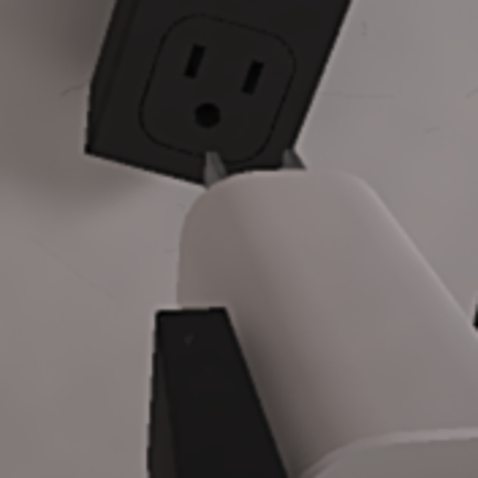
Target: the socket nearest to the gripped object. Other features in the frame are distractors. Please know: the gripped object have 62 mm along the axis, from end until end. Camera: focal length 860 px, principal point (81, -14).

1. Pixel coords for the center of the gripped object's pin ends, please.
(245, 193)
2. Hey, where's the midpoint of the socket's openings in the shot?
(215, 91)
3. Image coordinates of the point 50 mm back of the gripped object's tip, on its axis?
(372, 452)
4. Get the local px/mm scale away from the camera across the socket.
4.4
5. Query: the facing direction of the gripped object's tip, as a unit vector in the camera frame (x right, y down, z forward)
[-0.09, -0.33, 0.94]
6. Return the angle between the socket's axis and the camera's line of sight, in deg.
24°
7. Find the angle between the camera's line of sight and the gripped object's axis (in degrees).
37°
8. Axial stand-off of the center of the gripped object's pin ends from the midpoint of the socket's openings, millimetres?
43.4 mm
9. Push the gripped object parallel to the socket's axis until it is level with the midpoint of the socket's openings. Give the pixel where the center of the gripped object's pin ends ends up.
(216, 87)
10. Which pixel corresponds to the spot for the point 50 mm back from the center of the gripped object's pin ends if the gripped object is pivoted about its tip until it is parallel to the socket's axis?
(311, 434)
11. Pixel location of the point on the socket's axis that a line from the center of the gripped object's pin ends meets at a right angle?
(244, 198)
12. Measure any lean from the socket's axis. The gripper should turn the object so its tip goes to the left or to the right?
So the tip goes to the right.
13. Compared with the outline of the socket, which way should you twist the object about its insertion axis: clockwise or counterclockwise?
Twist it clockwise.
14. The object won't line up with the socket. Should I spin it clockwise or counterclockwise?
Spin it 15° clockwise.
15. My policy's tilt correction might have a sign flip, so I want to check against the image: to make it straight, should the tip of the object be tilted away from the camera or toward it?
The tip should be tilted away from the camera.
